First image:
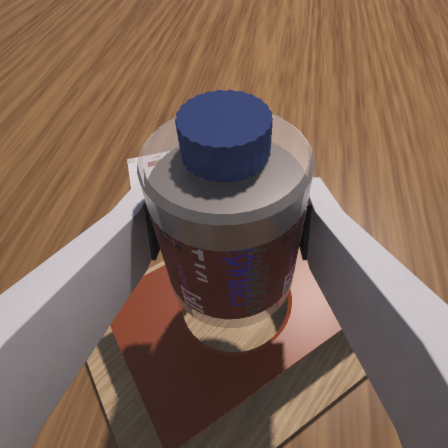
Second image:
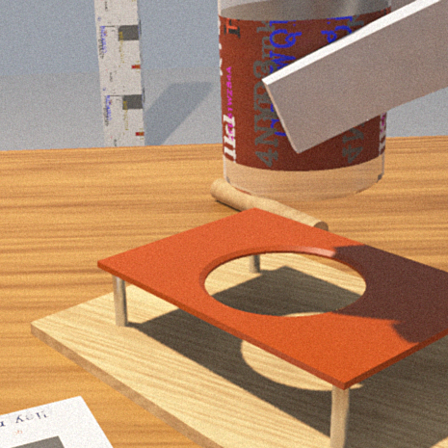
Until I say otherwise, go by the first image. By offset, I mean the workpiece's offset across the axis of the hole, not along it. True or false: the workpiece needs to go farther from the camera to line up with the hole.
True
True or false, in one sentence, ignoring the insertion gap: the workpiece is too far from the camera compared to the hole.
False, it is not too far from the camera.
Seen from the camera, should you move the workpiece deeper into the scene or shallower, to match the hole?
Deeper
